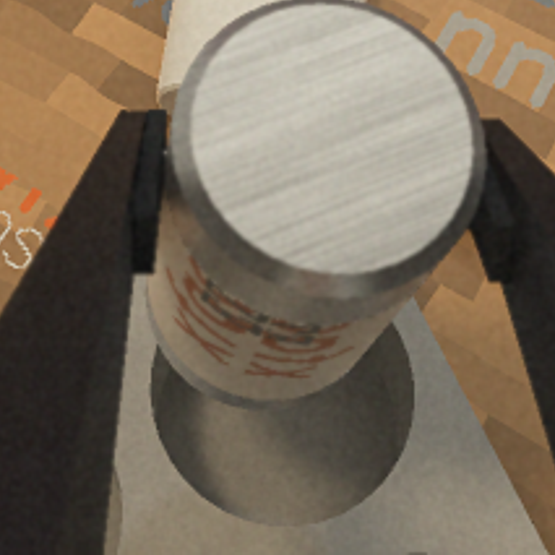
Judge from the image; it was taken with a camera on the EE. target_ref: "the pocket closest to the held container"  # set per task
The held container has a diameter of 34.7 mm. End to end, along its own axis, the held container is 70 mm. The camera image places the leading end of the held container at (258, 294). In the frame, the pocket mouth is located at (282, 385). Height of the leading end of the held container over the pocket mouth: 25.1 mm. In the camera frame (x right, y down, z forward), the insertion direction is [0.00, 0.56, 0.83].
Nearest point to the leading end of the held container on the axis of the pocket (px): (289, 337)
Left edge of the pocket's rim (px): (151, 366)
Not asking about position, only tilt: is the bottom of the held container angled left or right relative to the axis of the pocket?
Left
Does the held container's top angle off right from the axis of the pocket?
Yes
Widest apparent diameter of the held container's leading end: 205 px
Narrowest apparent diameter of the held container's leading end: 196 px
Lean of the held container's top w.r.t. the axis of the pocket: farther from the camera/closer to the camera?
Closer
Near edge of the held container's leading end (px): (245, 397)
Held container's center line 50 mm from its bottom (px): (305, 190)
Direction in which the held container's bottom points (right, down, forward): [-0.08, 0.48, 0.87]
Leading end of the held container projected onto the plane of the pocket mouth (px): (254, 345)
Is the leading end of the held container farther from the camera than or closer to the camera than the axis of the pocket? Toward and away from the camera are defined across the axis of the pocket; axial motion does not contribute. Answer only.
Farther
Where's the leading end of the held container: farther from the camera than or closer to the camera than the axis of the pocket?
Farther
